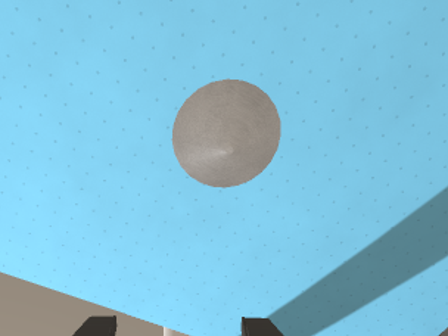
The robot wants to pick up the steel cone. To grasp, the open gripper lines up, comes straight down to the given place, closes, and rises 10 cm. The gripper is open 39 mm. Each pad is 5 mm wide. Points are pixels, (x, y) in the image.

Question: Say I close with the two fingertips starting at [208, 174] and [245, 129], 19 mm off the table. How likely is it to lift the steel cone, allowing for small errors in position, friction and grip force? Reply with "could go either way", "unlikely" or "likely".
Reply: unlikely
